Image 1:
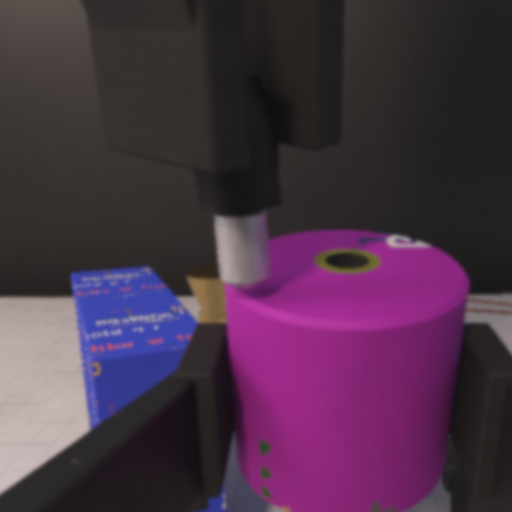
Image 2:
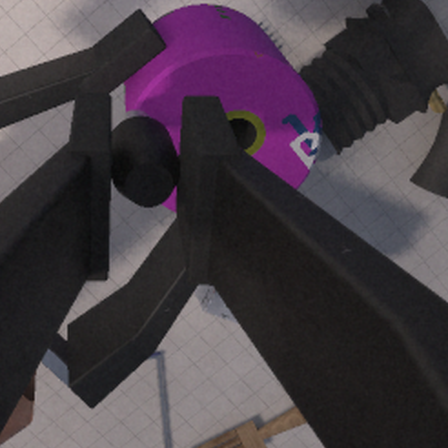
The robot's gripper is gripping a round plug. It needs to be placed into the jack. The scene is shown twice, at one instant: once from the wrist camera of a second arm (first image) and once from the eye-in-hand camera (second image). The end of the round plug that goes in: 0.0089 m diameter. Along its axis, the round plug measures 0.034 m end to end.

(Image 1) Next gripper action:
Swing the round plug's tail end 2 deg right and 5 deg towards the camera, pivoting on its tip. Shift the round plug 19.4 mm right and 17.4 mm away from the camera. Then push it straight in.
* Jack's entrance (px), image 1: (347, 260)
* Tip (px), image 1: (246, 282)
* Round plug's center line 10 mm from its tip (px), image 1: (241, 227)
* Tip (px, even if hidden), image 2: (134, 125)
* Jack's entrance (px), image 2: (237, 135)
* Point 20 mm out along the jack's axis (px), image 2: (254, 174)
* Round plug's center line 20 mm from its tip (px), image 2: (142, 156)
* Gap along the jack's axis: 2.8 mm
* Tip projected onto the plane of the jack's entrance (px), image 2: (134, 120)
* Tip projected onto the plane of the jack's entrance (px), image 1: (246, 296)
